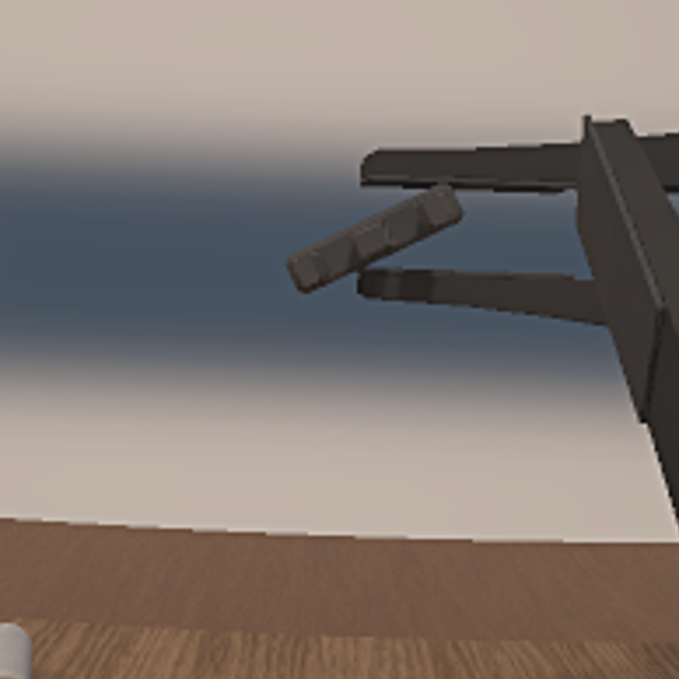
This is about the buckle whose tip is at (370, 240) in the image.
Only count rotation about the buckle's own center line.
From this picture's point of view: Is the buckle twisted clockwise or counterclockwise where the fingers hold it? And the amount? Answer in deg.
counterclockwise, 27°
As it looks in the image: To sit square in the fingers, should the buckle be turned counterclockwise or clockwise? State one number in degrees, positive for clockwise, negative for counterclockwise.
27
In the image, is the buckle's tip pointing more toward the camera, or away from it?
toward
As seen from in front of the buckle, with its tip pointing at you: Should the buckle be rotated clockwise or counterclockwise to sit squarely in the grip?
clockwise
